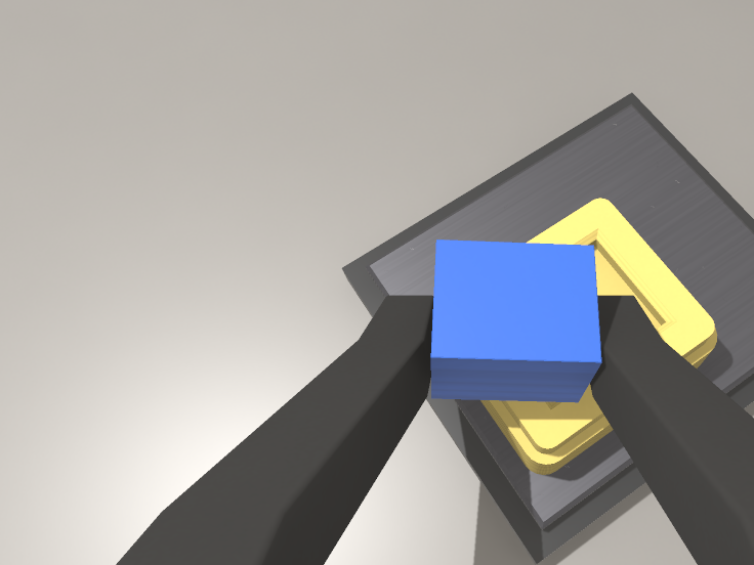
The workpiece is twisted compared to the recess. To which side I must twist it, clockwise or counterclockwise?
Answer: Counterclockwise

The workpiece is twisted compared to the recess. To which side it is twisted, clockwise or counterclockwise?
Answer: Clockwise

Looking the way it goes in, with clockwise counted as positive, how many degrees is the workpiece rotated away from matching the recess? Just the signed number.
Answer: +34.9

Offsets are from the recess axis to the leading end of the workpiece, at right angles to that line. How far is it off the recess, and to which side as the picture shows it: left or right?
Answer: 13 mm to the left

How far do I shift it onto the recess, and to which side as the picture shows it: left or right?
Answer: 13 mm to the right

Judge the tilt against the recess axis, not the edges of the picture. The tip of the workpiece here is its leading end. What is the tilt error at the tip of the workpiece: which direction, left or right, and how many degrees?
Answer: Left, 4.7°

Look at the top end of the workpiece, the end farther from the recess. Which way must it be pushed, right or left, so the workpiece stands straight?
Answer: Left

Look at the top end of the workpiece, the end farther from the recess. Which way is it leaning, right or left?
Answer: Right

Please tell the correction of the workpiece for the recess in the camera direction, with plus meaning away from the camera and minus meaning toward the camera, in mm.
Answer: +12 mm

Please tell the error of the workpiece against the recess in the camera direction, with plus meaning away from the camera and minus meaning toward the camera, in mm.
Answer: -12 mm

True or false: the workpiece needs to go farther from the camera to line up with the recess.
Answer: True

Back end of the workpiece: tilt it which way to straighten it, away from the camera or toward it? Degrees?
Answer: Toward the camera, 3.5°

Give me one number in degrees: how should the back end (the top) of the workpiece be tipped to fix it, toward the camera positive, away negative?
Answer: +3.5°

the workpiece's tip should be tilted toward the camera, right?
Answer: no
